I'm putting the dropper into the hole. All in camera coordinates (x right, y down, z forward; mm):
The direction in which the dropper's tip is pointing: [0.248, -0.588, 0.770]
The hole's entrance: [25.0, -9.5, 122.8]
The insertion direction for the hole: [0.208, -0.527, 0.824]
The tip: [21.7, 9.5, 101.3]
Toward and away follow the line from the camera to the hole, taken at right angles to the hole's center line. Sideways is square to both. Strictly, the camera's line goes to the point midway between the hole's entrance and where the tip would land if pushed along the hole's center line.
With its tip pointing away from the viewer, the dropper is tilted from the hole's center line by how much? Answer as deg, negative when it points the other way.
-4

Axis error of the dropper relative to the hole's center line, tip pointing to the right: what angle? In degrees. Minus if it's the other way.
3

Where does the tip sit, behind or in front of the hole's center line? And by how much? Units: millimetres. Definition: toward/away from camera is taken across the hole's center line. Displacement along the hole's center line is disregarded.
4.5 mm behind

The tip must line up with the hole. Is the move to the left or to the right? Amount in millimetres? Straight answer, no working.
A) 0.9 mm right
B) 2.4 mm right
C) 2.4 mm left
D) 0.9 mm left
C
